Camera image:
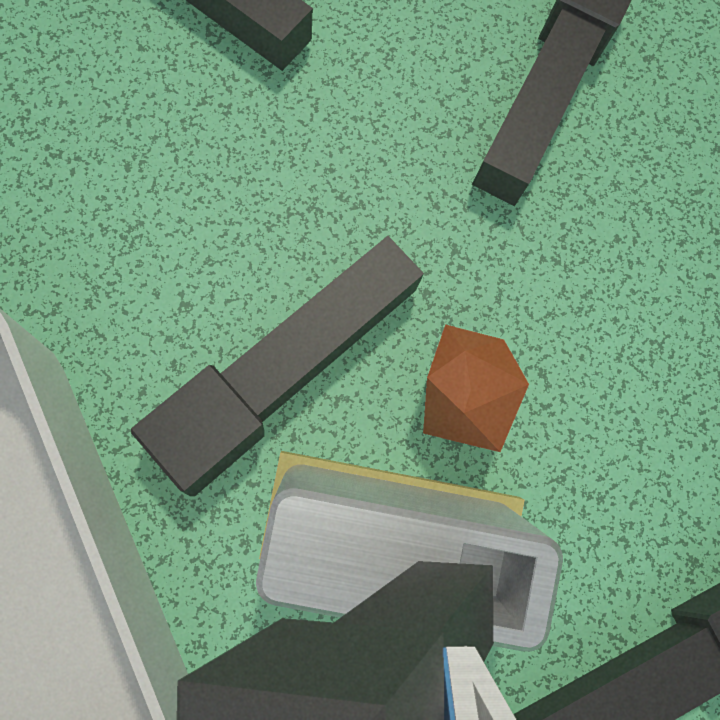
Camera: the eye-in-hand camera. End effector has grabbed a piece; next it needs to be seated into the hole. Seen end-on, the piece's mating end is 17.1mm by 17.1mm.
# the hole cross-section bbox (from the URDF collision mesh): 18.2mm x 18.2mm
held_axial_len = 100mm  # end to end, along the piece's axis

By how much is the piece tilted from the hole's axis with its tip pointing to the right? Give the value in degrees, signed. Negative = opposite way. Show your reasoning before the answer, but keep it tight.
Tip at (455, 601)
50 mm back along its center line: (397, 668)
If it were straight, that would be at (507, 692)
The difference has a component of 105.9 px to the left
At about 6.07 px/mm, that's 105.9 / 6.07 = 17.4 mm
Its back end leans asin(17.4 / 50) = 20° that way, so its tip points to the right
Answer: 20
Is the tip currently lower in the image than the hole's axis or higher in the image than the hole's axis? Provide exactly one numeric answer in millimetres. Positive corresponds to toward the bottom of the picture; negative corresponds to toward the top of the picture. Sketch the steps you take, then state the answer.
Tip at (455, 601), hole at (493, 587)
Gap along the axis ≈ 13.5 mm
Pushed straight in, it lands at (446, 585)
Its miss has a component of 3.0 px toward the top of the picture
Scale that way ≈ 4.1 px/mm
Offset = 3.0 / 4.1 = 0.7 mm
Answer: -0.7
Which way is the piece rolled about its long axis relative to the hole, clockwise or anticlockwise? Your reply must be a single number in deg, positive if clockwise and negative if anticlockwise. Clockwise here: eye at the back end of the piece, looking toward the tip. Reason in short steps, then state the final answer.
Across its tip, its midline runs from (418, 598) to (493, 604)
Matched to the hole, that would run from (419, 591) to (492, 612)
So it's rolled about 12° anticlockwise
Answer: -12
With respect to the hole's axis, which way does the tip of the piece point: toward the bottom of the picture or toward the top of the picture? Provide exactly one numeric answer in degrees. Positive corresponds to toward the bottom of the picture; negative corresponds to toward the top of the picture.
3
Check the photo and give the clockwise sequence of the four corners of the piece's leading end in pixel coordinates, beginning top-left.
(418, 560), (492, 565), (493, 643), (418, 636)
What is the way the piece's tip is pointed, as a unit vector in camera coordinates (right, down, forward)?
[0.31, 0.08, 0.95]
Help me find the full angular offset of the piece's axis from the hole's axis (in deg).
21
